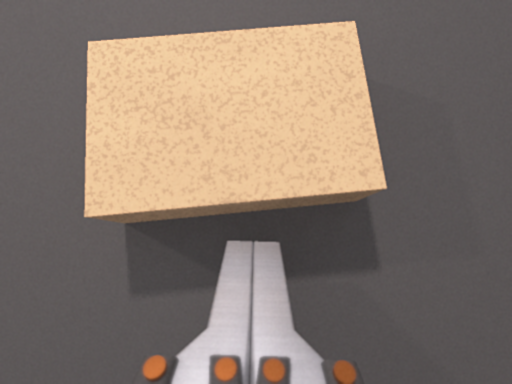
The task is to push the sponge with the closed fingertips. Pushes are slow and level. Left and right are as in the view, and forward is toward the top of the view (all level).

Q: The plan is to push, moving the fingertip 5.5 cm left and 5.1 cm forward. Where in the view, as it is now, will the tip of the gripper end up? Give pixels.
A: (117, 135)

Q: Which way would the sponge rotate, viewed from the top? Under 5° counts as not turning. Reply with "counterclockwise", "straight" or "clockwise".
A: clockwise
